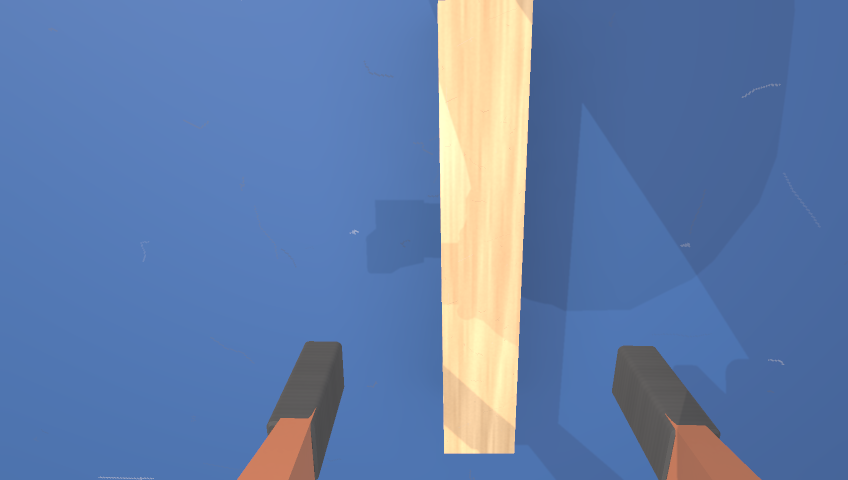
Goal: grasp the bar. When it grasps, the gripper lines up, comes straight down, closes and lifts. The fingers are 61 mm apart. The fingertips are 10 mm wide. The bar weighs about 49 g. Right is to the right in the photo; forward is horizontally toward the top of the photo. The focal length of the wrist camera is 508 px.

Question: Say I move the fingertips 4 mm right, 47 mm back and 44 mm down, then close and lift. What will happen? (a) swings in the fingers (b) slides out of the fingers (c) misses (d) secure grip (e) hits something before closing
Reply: d

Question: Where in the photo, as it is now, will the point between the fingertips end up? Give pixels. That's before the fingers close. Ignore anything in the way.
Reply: [473, 412]

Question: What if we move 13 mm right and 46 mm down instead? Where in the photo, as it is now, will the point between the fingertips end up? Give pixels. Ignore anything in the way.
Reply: [507, 284]

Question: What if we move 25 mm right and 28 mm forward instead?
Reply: [604, 252]

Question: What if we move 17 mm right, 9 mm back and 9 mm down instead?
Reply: [543, 377]

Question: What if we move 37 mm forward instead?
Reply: [484, 211]

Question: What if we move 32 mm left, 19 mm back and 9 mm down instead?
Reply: [346, 410]

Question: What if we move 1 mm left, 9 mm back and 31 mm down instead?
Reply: [465, 331]

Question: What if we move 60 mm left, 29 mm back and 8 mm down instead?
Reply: [244, 443]
